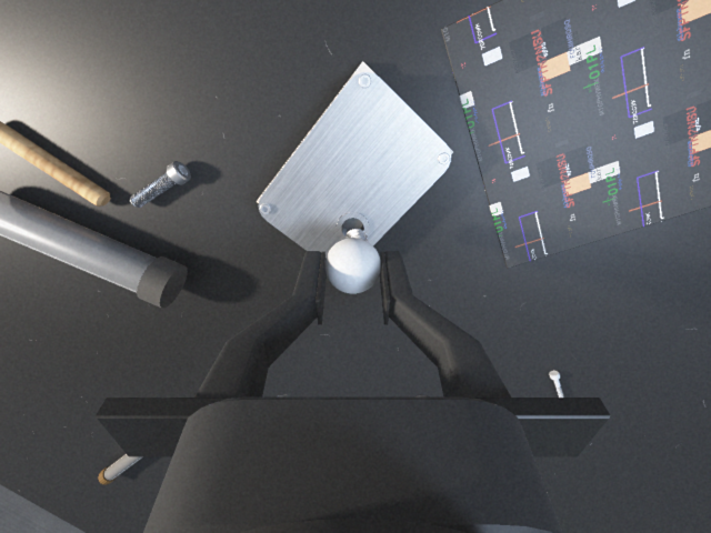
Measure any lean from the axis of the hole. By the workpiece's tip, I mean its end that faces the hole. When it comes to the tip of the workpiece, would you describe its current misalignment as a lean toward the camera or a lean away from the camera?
Toward

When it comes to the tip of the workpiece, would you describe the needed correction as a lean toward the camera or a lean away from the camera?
Away

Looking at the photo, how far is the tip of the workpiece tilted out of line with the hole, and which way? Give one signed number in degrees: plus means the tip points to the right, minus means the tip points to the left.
4°

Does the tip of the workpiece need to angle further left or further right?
Further left

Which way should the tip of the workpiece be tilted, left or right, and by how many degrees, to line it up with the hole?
Left, 4 degrees

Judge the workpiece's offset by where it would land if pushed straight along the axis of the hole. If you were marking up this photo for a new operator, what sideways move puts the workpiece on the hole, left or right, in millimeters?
Left, 1.9 mm

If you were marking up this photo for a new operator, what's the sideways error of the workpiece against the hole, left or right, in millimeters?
Right, 1.9 mm
